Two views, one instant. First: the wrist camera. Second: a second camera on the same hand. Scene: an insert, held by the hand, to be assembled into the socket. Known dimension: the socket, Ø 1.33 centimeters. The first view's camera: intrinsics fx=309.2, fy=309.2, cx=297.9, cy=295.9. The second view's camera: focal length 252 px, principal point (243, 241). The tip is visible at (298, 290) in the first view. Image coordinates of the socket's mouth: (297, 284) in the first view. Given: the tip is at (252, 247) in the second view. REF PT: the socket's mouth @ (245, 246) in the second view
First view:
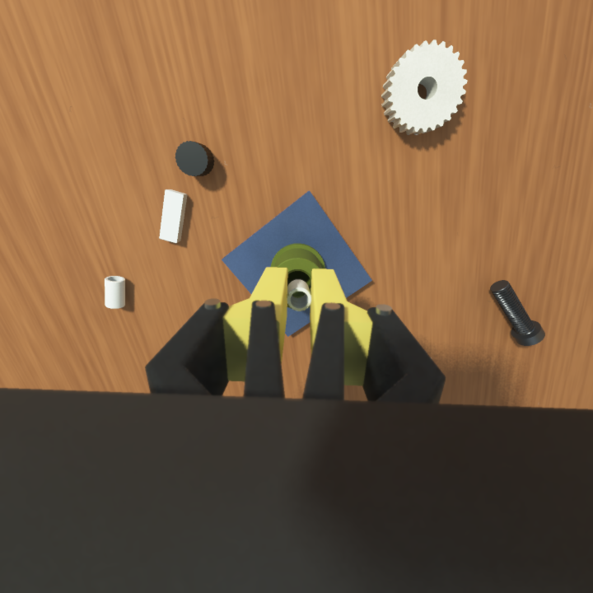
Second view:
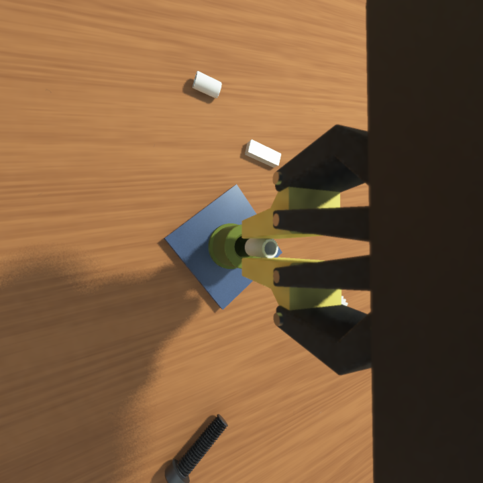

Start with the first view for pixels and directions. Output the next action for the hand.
Swing the insert's back end 2° left and 6° away from the camera, pivoting on its tip. Then push it straight in.
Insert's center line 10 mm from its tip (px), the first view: (298, 295)
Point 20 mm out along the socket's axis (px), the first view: (297, 300)
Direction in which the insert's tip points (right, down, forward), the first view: [-0.04, -0.26, 0.96]
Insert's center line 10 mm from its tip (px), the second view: (263, 248)
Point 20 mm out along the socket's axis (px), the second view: (262, 247)
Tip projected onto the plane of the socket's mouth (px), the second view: (246, 246)
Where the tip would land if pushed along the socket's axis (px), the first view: (298, 284)
